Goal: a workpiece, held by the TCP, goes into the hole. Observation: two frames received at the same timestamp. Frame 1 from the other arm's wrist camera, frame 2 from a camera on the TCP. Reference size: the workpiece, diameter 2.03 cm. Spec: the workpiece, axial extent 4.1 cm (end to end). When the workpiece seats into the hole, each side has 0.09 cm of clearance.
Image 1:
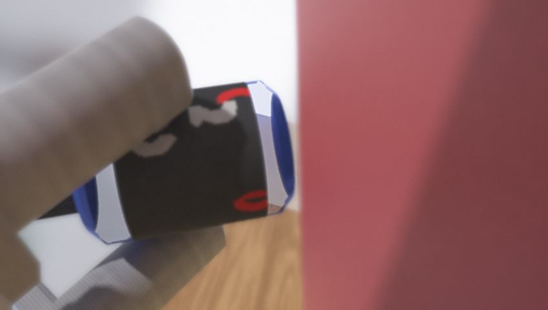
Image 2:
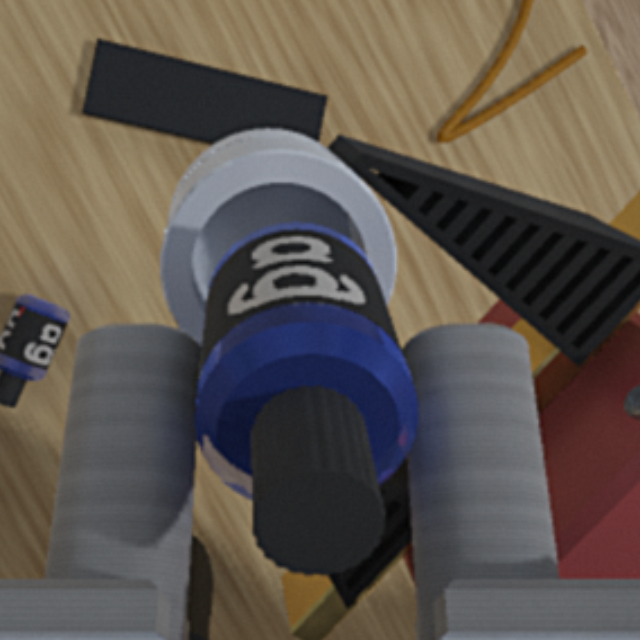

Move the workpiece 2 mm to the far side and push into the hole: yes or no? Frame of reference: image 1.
No. Swing the workpiece's back end 7 degrees toward the top of the picture and 3 degrees to the far side, pivoting on its leading end. Then make that move, and slide it straight in.
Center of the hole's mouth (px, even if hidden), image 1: [318, 140]
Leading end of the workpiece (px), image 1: [282, 145]
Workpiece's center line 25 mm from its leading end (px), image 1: [111, 172]
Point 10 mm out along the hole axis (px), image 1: [253, 142]
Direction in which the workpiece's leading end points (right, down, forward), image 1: [0.98, -0.16, 0.15]
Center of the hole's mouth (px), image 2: [280, 269]
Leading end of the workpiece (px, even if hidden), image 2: [293, 296]
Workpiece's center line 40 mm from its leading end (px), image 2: [318, 518]
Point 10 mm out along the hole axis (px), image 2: [287, 293]
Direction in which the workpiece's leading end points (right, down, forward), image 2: [-0.06, -0.42, 0.90]
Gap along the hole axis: 6 mm
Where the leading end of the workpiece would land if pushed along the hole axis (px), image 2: [288, 282]
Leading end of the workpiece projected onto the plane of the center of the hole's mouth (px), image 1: [320, 144]
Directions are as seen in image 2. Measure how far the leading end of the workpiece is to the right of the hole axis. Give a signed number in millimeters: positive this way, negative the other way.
+1
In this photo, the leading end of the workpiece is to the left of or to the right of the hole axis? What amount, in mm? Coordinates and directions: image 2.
Right, 1 mm
